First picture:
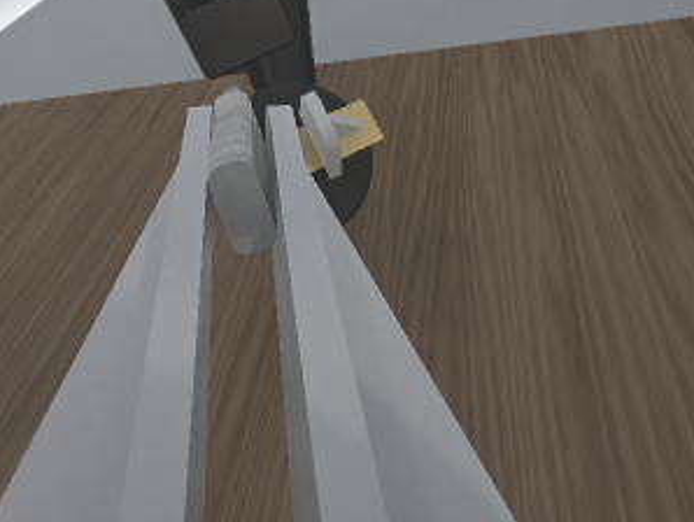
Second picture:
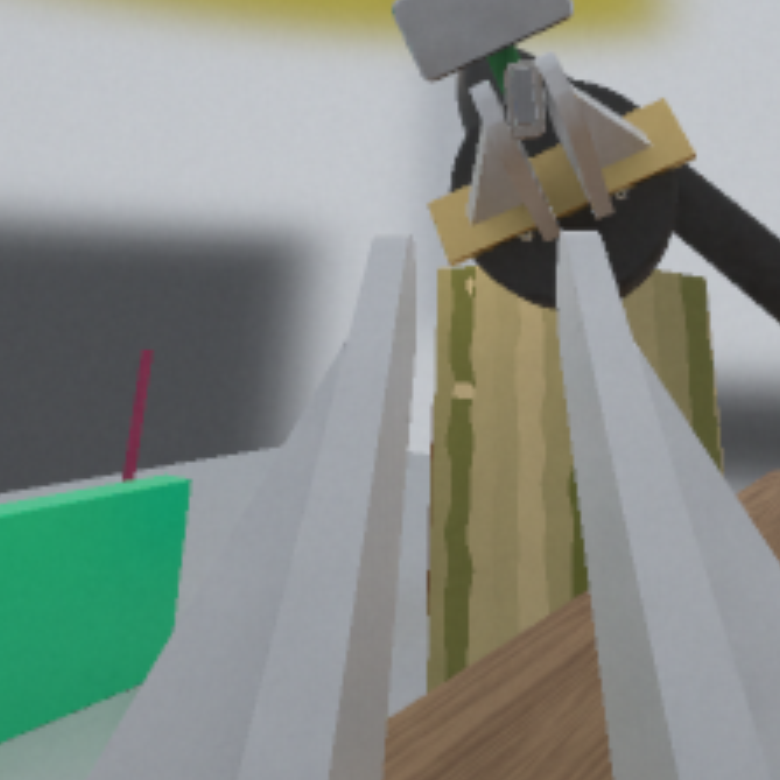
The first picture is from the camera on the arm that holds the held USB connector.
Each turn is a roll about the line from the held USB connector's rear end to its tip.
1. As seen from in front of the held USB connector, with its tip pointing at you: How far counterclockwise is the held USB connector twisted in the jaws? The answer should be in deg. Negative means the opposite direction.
-19
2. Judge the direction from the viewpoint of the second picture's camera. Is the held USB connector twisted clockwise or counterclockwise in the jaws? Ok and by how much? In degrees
Clockwise, 19°
